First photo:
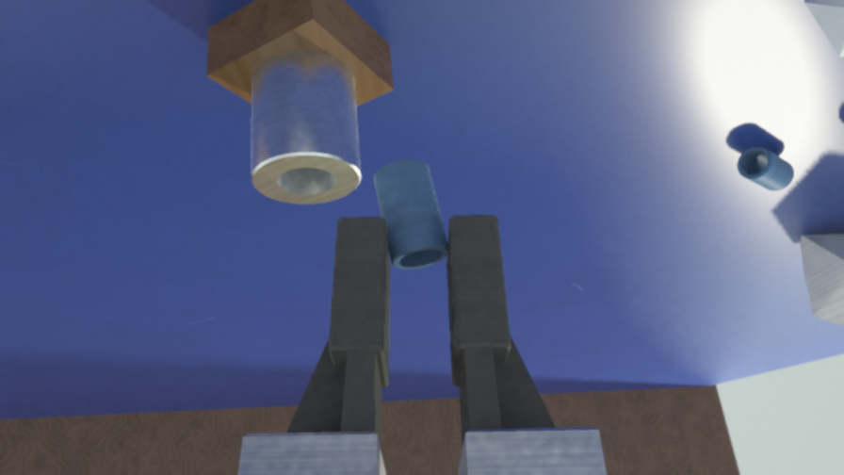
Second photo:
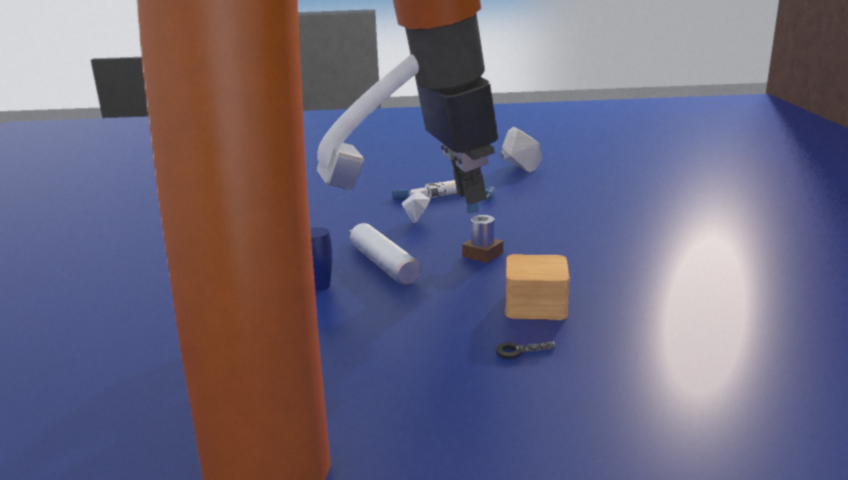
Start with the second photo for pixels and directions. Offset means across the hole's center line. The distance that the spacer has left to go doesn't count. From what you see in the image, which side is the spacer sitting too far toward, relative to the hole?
The left
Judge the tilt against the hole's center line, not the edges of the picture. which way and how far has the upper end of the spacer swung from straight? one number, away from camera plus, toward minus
+6.2°
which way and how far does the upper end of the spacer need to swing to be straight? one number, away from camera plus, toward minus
-6.2°
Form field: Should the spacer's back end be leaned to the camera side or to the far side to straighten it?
The back end should be leaned 6.2° to the camera side.
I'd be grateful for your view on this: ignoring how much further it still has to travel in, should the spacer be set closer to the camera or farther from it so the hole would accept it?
closer
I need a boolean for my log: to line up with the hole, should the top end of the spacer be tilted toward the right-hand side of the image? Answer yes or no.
yes
